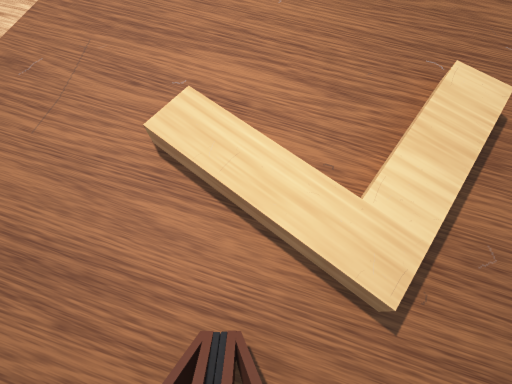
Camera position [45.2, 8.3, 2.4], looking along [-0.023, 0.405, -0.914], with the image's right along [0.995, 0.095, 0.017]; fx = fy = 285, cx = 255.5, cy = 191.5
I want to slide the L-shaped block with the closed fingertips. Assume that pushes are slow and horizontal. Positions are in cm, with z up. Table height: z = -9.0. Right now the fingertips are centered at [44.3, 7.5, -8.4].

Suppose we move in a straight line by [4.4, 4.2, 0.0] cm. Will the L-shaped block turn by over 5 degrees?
Yes.

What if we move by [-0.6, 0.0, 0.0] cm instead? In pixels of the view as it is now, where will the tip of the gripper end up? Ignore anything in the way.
[202, 337]

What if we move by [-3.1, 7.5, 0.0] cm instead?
[176, 142]
